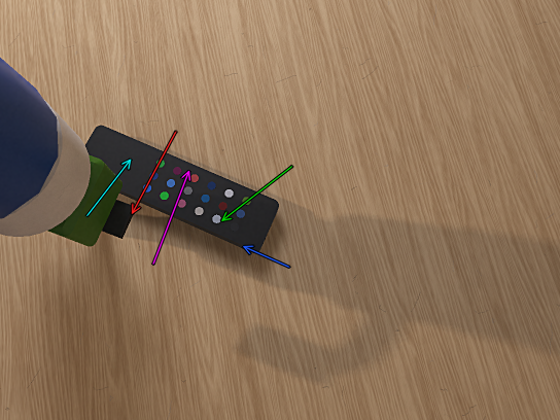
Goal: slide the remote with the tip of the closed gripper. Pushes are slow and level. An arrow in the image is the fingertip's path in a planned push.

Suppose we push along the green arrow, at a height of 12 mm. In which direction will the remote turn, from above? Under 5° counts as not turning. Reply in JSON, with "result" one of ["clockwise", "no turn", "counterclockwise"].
{"result": "clockwise"}
